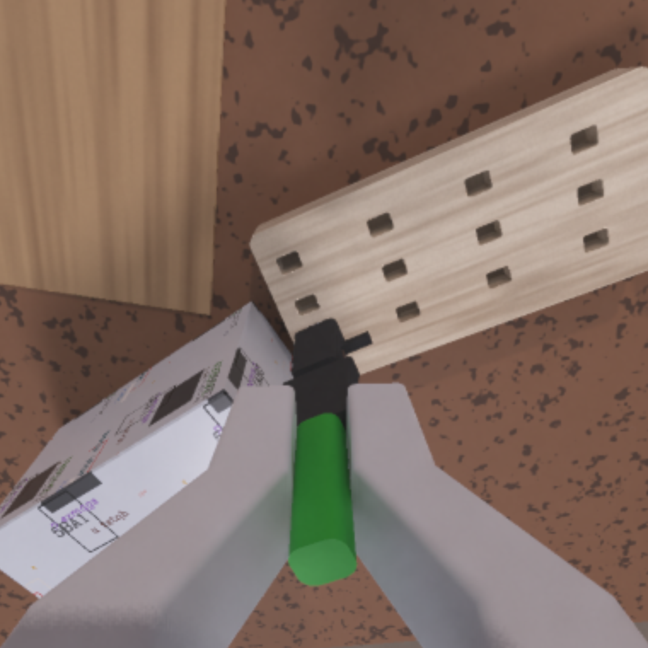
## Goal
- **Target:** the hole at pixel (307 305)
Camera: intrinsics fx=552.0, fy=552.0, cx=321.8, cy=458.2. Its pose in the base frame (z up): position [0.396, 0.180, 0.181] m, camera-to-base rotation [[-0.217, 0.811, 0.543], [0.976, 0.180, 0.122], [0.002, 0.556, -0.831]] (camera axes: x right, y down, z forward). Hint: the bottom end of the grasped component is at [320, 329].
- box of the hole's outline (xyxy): [293, 293, 320, 316]
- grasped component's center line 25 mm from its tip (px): [320, 369]
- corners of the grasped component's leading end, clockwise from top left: [306, 326], [327, 317], [334, 331], [313, 340]
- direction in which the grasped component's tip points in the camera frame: [-0.01, -0.55, 0.83]
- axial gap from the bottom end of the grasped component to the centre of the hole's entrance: 29.7 mm
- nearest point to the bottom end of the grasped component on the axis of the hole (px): [304, 342]
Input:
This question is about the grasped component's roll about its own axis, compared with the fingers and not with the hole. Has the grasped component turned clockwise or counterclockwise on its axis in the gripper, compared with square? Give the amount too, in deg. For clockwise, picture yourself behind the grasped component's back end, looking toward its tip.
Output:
22.3° counterclockwise
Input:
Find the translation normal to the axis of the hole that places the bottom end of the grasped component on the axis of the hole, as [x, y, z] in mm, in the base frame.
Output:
[4.3, -3.3, 0.0]
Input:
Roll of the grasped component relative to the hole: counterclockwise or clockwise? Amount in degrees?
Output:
1.9° counterclockwise
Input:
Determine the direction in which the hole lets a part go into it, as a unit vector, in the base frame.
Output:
[0.00, 0.00, -1.00]
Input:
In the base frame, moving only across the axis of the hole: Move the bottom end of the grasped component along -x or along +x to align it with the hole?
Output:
+x
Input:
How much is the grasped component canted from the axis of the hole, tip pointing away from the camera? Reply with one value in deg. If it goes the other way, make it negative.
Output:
0.1
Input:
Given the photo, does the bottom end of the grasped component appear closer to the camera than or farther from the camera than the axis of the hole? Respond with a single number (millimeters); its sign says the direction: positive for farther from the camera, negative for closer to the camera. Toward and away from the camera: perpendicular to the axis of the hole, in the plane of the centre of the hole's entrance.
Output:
-3.7
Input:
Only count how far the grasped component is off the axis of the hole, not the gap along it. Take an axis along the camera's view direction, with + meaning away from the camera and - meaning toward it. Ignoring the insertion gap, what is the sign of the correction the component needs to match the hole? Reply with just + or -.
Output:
+
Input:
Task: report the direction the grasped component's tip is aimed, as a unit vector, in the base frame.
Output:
[0.00, 0.00, -1.00]
